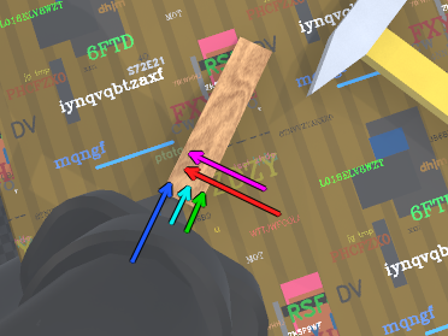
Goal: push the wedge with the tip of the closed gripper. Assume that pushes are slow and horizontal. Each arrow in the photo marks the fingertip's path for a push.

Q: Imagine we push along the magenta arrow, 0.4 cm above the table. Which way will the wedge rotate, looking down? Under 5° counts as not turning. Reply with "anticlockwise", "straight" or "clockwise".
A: clockwise

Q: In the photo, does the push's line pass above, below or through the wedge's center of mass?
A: Below it

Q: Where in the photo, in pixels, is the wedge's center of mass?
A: [209, 140]

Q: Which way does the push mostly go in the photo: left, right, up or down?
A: left

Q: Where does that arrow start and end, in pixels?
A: From [264, 188] to [191, 153]
